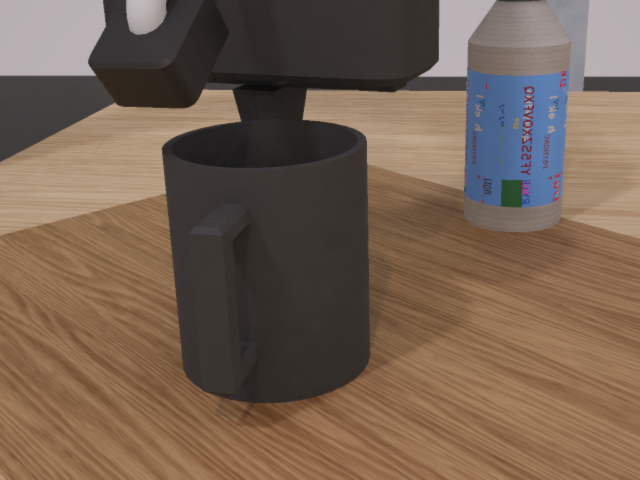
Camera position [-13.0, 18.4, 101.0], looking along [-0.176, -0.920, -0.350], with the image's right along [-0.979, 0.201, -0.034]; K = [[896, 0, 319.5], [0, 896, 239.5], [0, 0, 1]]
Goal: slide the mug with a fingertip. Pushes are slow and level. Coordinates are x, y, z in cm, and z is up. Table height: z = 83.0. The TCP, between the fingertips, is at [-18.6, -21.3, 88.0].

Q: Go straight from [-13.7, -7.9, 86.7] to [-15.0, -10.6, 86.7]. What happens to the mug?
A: It slides along with almost no turn.

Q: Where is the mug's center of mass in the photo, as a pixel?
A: [267, 273]
